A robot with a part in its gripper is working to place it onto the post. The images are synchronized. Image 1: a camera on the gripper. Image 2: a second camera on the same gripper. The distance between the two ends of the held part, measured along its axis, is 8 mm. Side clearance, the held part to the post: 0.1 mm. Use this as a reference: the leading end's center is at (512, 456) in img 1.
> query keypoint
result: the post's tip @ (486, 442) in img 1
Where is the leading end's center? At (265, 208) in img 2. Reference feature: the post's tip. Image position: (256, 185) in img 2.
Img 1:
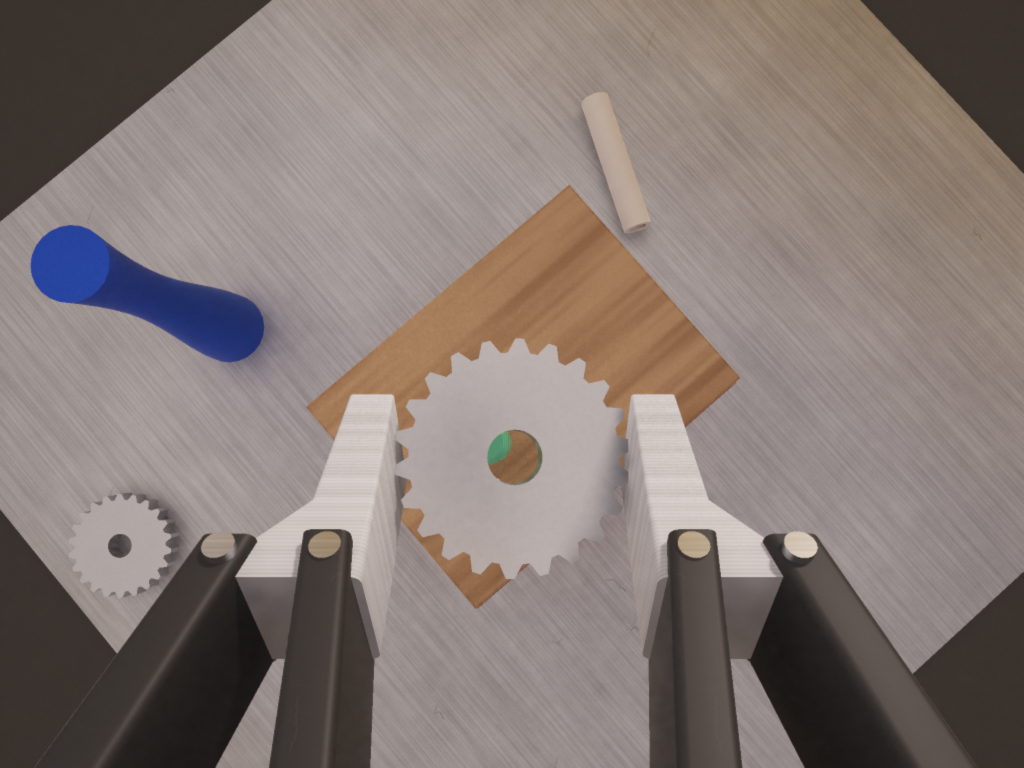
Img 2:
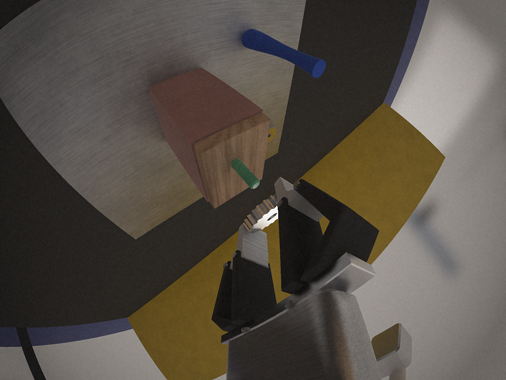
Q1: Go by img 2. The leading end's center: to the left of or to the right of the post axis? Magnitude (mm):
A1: 6.5 mm left
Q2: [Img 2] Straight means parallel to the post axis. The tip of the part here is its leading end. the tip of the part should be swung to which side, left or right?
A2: left
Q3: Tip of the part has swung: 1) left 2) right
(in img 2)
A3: 2
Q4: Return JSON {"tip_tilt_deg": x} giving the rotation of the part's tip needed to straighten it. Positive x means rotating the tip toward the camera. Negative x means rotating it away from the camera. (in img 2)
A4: {"tip_tilt_deg": -2}
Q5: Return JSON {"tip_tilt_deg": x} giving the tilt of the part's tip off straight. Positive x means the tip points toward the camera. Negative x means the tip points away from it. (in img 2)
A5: {"tip_tilt_deg": 2}
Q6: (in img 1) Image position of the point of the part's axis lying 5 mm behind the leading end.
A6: (513, 457)
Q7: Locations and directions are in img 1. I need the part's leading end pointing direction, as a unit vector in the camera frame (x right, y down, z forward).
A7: [-0.07, 0.08, 0.99]
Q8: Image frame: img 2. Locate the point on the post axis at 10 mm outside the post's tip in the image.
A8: (263, 194)
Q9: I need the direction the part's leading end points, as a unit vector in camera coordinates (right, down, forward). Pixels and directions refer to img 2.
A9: [-0.57, -0.74, 0.35]
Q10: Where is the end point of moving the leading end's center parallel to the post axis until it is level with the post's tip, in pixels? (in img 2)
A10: (250, 190)
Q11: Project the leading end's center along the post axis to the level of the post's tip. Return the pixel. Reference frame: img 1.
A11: (513, 455)
